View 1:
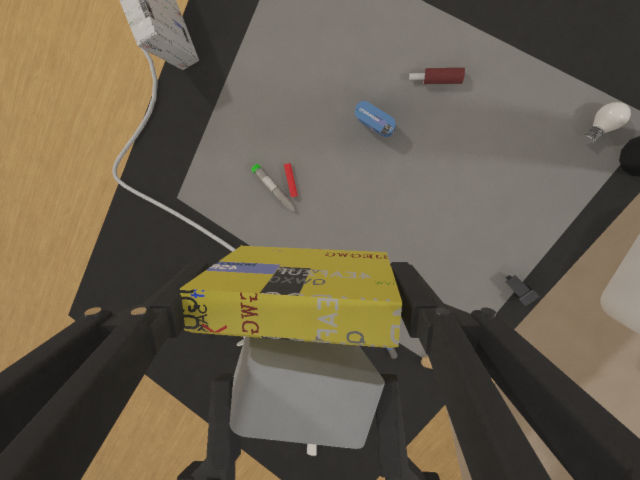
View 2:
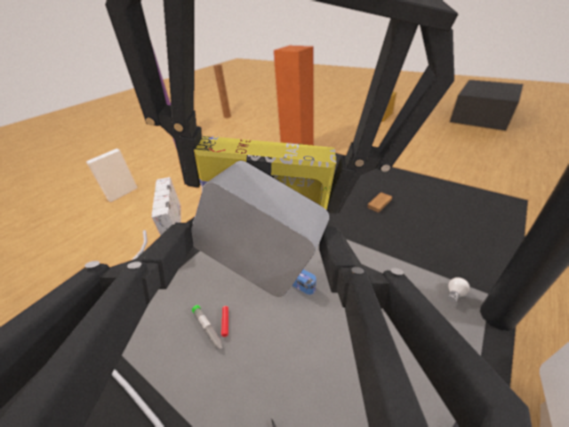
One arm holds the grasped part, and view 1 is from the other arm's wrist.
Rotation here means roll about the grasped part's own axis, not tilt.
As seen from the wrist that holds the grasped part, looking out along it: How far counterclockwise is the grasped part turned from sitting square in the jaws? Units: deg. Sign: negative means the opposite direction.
-22
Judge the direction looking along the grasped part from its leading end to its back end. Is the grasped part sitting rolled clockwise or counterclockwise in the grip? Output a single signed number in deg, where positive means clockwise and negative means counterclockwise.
-22
